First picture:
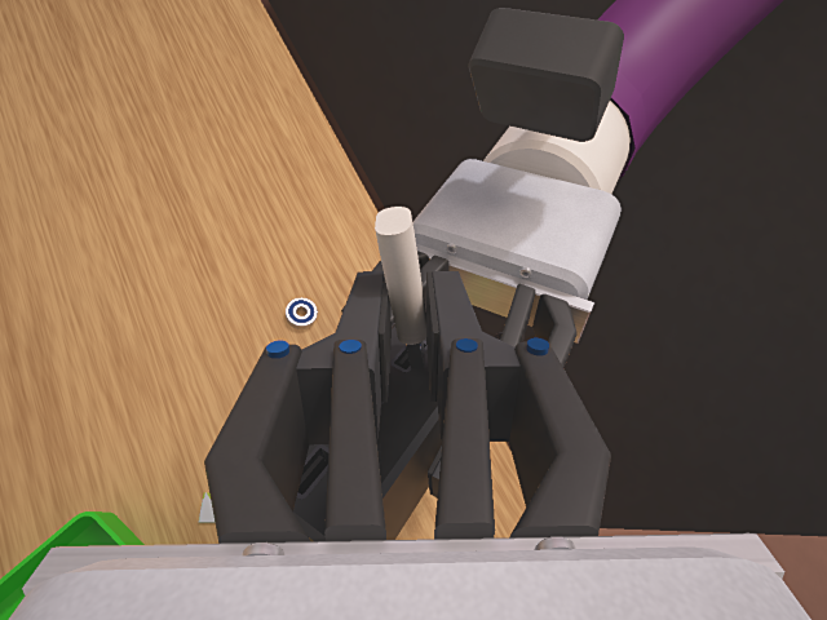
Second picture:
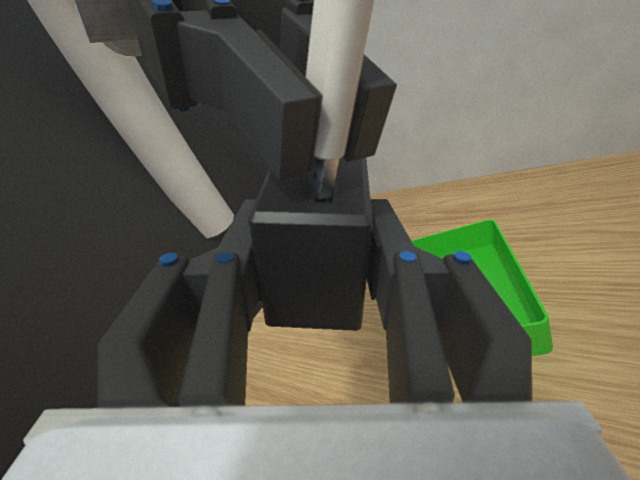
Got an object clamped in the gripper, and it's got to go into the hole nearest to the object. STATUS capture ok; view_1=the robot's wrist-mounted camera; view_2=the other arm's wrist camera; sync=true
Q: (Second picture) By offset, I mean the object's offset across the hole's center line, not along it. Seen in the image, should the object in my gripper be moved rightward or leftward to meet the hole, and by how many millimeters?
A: Rightward, 2.8 mm
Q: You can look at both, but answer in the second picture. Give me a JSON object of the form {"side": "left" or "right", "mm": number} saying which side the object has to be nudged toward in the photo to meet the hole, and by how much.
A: {"side": "right", "mm": 2.8}
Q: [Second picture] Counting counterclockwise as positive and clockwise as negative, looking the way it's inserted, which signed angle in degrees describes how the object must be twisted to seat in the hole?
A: -34°
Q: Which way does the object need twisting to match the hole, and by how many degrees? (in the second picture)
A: Clockwise, 34°
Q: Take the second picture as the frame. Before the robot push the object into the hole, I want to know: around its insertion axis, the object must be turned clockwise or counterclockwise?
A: Clockwise
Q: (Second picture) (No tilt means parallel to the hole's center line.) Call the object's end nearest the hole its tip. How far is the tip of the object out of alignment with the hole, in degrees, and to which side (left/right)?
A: 9 degrees, left
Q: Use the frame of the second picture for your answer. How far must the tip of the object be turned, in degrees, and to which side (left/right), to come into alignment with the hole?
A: 9 degrees, right
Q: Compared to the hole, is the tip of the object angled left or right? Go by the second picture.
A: Left.
